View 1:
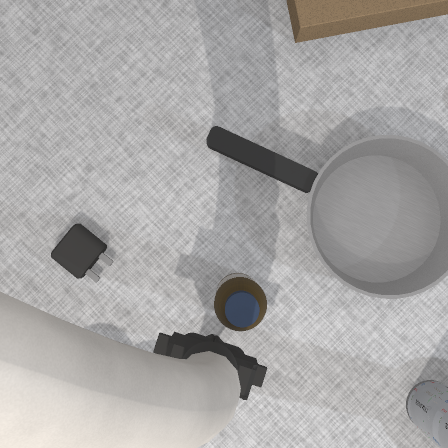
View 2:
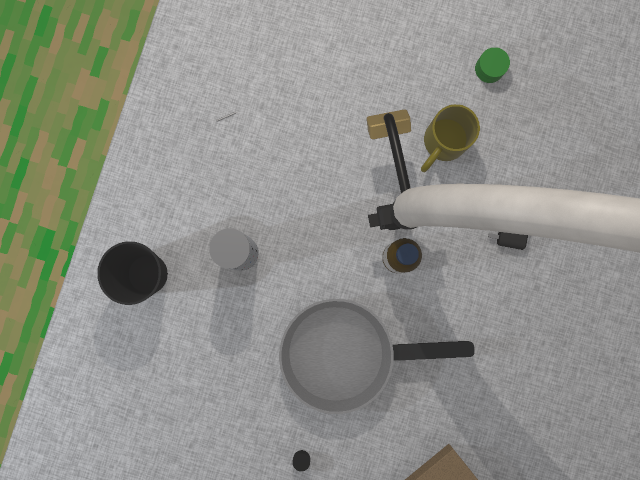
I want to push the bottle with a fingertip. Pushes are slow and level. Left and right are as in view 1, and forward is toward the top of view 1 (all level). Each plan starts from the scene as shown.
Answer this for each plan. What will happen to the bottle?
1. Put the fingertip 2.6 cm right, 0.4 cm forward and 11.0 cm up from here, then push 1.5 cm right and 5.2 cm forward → It starts to tip over.
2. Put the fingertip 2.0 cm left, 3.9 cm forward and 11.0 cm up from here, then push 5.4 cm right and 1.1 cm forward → It starts to tip over.
